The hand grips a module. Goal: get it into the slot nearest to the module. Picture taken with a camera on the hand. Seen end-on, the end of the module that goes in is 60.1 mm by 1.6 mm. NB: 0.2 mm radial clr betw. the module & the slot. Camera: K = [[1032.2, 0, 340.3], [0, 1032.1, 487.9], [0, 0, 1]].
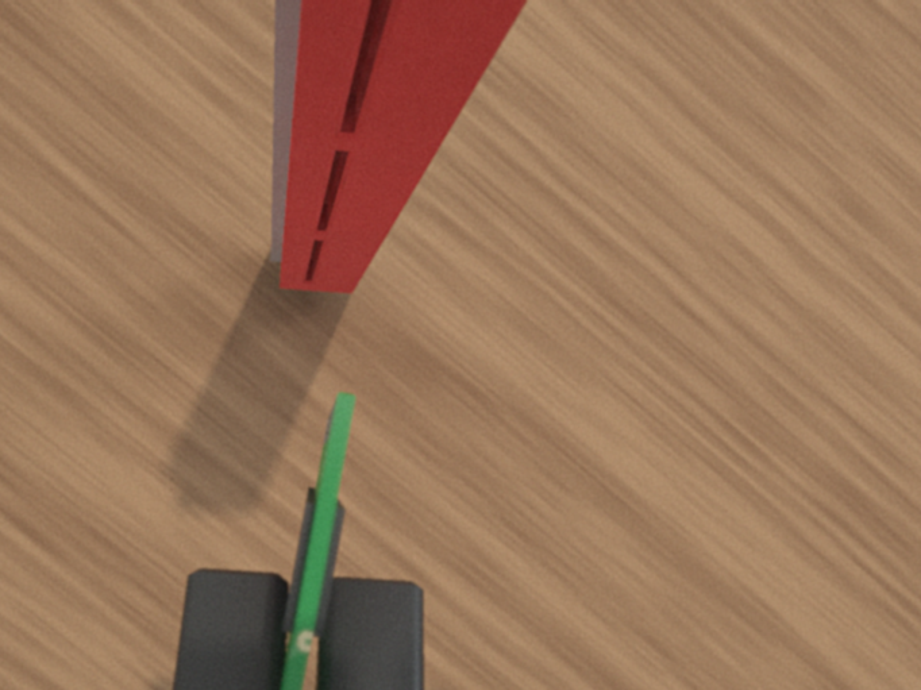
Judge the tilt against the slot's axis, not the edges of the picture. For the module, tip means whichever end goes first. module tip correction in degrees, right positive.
-6.6

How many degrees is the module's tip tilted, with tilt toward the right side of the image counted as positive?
6.6°

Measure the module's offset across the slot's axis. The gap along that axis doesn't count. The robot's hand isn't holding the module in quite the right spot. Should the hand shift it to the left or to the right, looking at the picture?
It should shift it to the right.

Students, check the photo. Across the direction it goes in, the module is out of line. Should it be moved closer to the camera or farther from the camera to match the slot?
Closer

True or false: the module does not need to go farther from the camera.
True
